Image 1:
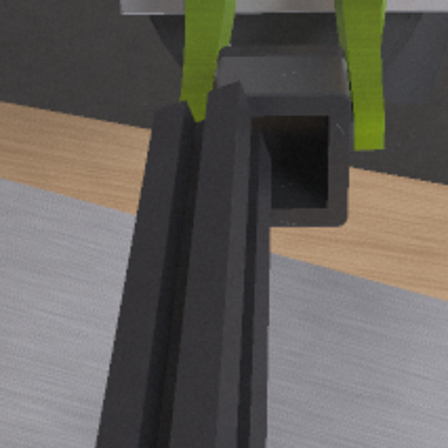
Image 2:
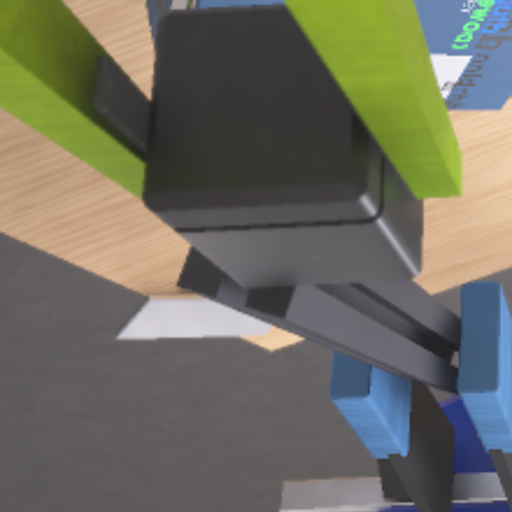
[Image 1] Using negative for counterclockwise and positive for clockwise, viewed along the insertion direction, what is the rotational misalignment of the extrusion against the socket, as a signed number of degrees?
-19.5°

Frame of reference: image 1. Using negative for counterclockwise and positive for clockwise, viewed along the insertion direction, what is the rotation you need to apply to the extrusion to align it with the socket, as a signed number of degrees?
+19.5°

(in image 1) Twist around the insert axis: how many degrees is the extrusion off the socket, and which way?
19.5°, counterclockwise

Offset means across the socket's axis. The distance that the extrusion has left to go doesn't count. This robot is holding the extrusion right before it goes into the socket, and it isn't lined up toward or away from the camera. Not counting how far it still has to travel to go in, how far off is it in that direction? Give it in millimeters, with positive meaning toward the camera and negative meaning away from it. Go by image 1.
+4.3 mm

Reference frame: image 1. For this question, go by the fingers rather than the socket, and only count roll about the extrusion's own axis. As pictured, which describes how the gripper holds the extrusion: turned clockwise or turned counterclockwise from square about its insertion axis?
It's held turned counterclockwise from square.

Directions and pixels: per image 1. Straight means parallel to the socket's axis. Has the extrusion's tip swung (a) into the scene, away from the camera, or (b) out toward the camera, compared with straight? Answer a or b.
b

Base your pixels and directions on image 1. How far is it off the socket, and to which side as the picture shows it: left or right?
11.6 mm to the left
